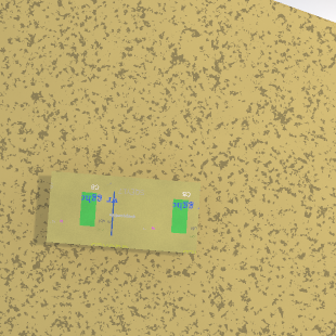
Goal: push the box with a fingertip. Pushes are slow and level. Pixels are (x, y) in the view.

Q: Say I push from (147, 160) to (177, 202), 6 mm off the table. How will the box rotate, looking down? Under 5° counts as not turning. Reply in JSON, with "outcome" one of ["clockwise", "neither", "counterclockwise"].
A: {"outcome": "clockwise"}
